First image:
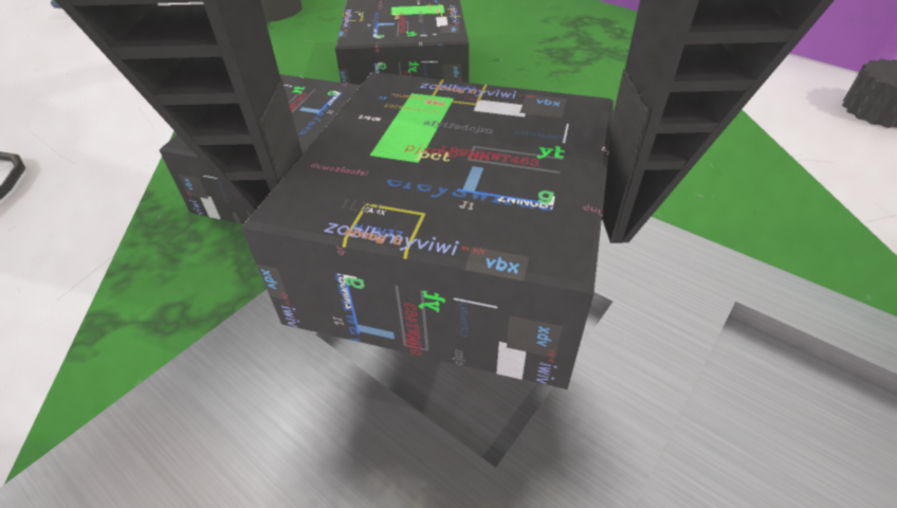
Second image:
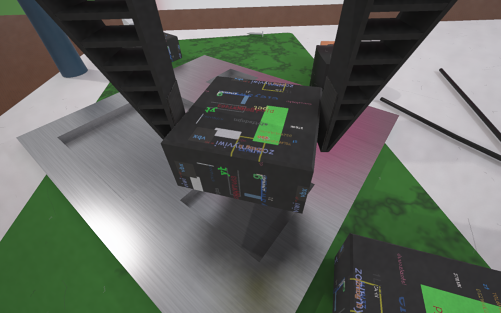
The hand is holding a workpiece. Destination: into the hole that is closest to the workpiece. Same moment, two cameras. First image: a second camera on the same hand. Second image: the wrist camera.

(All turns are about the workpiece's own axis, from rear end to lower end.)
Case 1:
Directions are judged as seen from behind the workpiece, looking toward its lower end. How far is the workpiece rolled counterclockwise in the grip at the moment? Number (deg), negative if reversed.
-16

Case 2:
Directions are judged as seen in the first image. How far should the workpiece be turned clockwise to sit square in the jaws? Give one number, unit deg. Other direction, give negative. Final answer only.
-16

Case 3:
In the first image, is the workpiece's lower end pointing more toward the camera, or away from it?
away

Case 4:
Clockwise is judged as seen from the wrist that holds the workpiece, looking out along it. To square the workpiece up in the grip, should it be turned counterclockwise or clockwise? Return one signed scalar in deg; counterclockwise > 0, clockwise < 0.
16

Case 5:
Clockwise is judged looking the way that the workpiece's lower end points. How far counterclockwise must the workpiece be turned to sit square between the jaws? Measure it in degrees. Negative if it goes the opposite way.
16
